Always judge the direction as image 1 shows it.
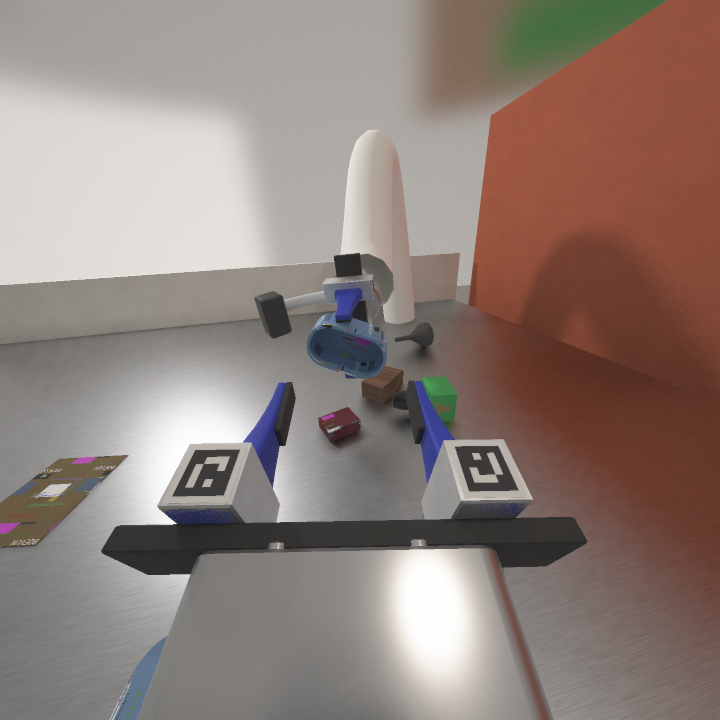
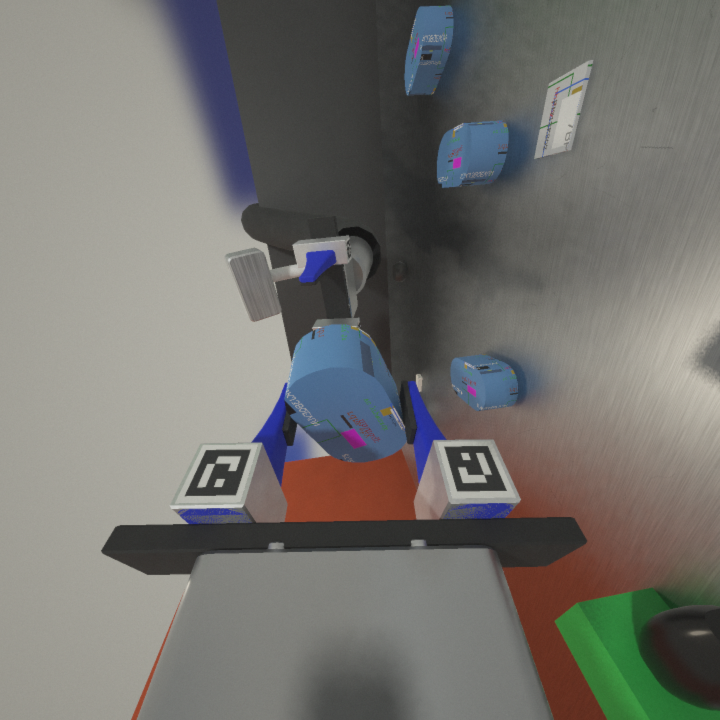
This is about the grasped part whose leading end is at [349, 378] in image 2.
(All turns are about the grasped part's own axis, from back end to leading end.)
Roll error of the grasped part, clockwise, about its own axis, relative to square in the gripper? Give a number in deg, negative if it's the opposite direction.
24
